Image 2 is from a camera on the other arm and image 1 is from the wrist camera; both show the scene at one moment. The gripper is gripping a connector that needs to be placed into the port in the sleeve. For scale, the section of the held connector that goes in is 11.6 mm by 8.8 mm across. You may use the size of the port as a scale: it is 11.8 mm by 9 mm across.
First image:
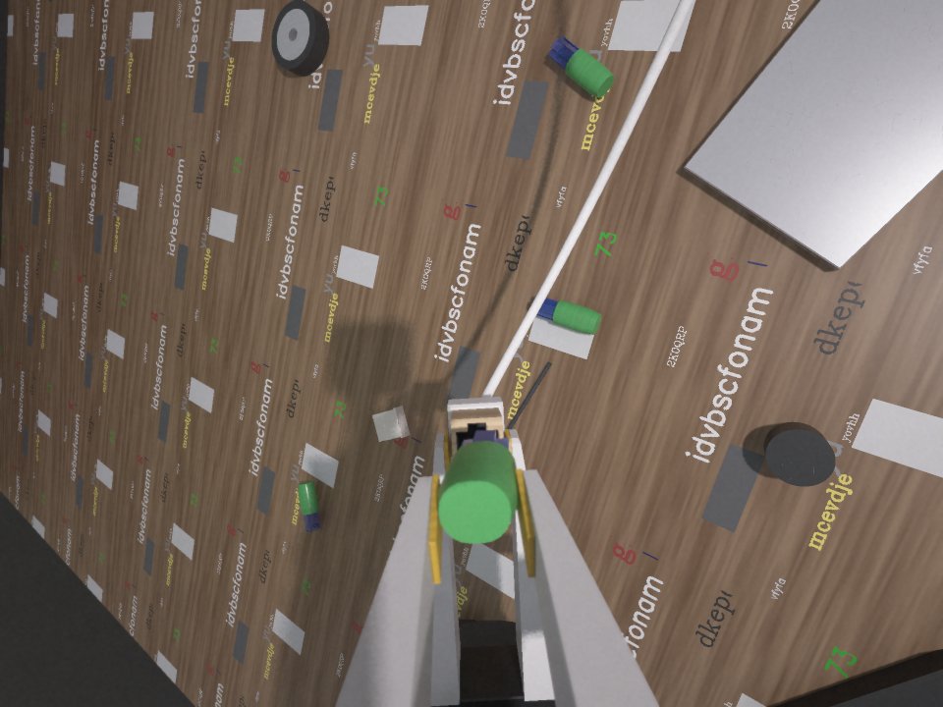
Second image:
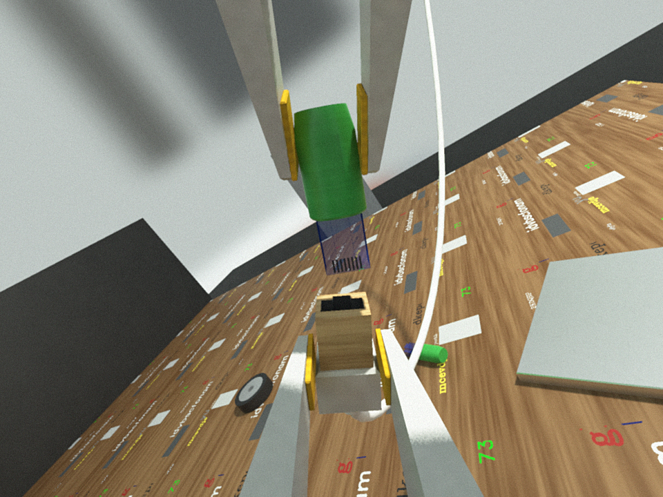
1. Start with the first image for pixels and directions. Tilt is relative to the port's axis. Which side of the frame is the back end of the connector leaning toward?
Left
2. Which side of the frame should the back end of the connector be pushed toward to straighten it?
Right
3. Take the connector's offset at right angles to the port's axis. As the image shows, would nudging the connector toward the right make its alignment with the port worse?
Yes
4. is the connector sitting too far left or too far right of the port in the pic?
too far right
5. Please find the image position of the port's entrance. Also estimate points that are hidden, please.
(477, 442)
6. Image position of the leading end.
(487, 451)
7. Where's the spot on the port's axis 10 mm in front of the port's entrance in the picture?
(478, 452)
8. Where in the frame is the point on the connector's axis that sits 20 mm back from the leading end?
(482, 475)
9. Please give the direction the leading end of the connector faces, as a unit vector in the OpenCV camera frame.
[0.09, -0.05, 0.99]
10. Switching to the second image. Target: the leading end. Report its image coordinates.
(347, 267)
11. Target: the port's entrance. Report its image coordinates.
(342, 304)
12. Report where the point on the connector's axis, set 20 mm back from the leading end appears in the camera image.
(335, 194)
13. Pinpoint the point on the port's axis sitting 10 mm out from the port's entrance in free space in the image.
(339, 270)
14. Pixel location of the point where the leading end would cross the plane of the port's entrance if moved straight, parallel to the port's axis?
(350, 303)
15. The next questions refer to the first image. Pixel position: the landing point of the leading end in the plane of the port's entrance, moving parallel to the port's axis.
(485, 441)
